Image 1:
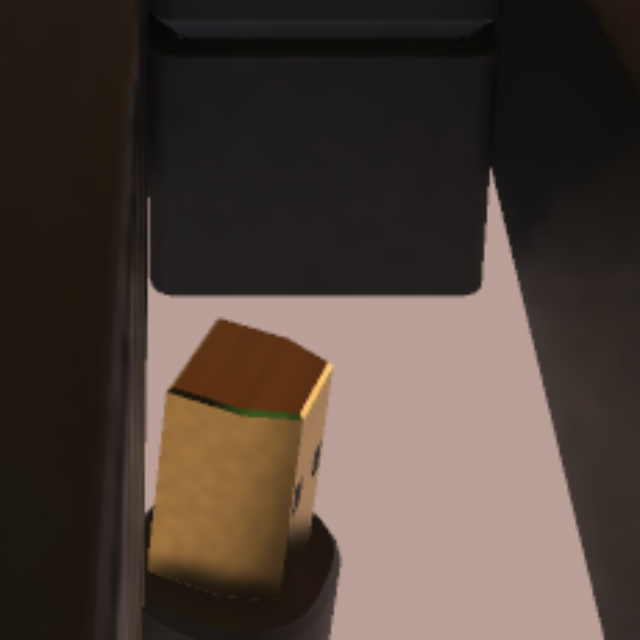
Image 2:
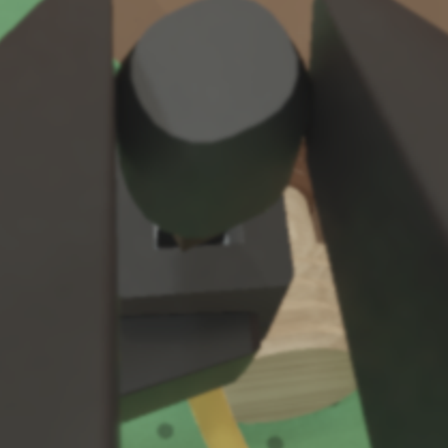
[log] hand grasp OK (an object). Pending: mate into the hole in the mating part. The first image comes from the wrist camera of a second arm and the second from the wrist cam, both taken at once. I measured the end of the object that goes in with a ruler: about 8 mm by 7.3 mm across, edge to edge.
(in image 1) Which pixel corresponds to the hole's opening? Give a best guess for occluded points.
(305, 200)

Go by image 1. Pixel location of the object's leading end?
(255, 369)

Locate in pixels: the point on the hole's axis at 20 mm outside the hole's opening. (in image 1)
(296, 504)

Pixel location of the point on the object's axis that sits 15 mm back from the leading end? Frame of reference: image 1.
(227, 595)

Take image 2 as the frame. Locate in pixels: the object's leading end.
(204, 195)

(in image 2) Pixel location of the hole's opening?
(196, 207)

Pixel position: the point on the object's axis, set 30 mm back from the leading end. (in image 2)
(212, 86)

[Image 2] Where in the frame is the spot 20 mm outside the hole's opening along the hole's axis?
(212, 127)

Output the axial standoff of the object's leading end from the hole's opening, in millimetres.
10.6 mm

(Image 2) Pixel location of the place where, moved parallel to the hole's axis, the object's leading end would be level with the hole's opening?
(196, 233)

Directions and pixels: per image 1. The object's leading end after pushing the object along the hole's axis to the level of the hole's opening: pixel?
(258, 202)

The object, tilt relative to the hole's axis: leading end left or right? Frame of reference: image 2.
Right

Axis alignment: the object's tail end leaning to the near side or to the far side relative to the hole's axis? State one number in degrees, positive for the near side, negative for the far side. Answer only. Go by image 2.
6

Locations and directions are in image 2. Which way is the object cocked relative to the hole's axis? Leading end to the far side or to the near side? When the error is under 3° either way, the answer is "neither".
Far side

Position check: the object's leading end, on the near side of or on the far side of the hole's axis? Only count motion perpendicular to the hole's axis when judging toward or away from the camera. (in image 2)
Near side

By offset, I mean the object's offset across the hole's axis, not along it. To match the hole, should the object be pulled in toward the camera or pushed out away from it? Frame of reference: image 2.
Pushed out

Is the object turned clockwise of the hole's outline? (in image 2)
No.

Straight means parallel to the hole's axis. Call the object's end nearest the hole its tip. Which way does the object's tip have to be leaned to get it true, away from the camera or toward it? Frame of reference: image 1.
Toward

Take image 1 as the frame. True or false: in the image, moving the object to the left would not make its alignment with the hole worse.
False

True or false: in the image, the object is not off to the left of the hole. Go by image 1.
False
